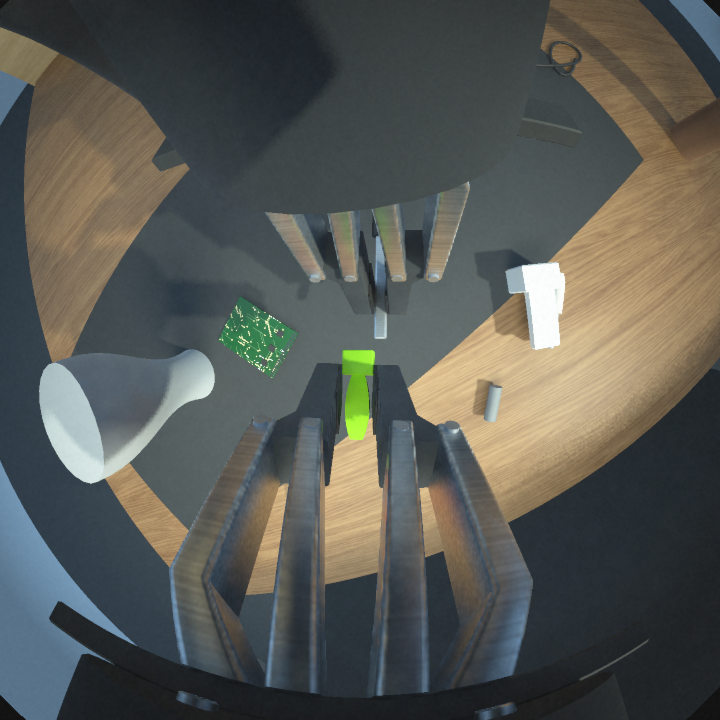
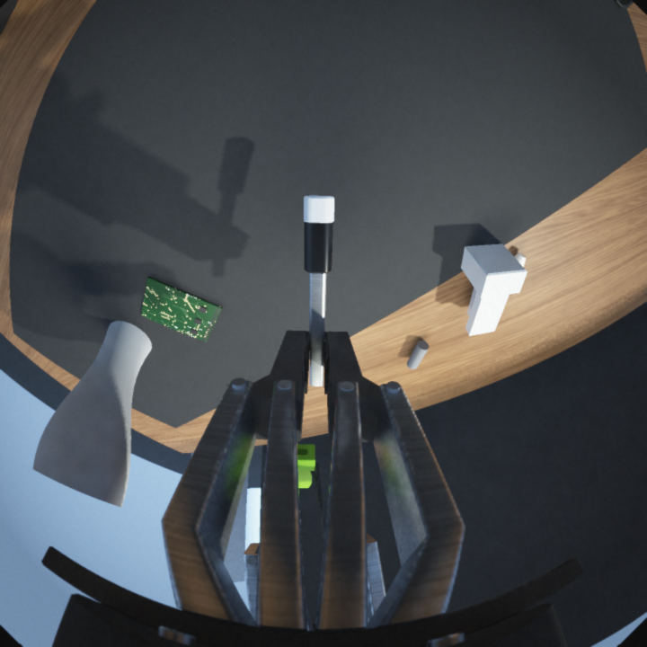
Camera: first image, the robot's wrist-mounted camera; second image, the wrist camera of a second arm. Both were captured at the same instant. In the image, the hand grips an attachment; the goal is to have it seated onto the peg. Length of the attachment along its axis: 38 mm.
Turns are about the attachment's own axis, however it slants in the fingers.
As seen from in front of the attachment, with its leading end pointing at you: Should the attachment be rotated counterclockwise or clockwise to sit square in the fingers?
Counterclockwise
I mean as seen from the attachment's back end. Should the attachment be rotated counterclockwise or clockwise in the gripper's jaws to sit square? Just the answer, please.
Clockwise
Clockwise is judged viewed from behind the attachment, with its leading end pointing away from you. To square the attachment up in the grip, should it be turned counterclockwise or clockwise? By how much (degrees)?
Clockwise, 7°
